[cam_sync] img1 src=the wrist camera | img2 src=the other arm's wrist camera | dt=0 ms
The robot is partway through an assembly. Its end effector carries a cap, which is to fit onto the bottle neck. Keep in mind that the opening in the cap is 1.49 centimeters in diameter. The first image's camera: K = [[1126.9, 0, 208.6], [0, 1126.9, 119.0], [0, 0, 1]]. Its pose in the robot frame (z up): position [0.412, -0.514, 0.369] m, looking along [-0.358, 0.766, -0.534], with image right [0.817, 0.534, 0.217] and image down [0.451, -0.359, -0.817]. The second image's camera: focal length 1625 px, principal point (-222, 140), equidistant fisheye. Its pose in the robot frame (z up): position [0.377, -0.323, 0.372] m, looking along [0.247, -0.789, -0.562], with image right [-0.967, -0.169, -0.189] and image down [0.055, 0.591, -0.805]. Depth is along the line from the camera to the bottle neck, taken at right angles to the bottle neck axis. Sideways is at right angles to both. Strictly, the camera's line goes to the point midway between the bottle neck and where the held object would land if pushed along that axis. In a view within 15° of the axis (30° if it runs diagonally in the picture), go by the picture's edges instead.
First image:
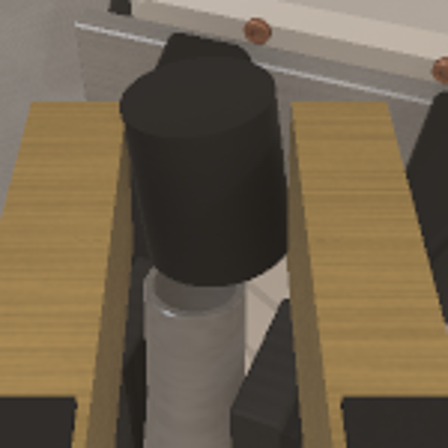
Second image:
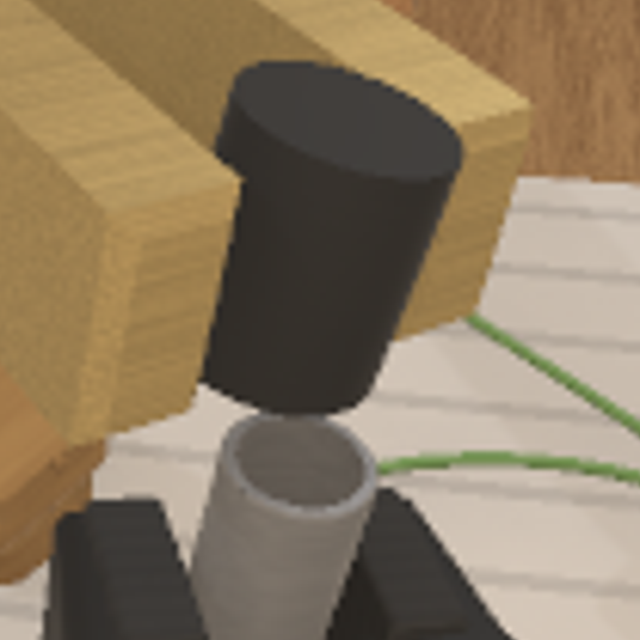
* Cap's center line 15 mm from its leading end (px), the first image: (203, 137)
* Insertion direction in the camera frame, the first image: [0.00, 0.85, 0.52]
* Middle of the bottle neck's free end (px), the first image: (195, 283)
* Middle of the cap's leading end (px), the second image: (267, 349)
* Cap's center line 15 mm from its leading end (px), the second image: (326, 184)
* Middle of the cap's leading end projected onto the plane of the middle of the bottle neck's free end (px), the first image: (220, 303)
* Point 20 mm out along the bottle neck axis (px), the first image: (194, 152)
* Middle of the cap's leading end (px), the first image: (220, 241)
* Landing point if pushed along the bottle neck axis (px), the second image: (242, 443)
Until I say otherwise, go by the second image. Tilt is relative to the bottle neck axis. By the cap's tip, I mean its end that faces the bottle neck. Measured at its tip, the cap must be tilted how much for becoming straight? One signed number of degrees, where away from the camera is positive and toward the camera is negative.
+6°
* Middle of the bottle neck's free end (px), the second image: (300, 461)
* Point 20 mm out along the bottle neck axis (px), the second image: (357, 260)
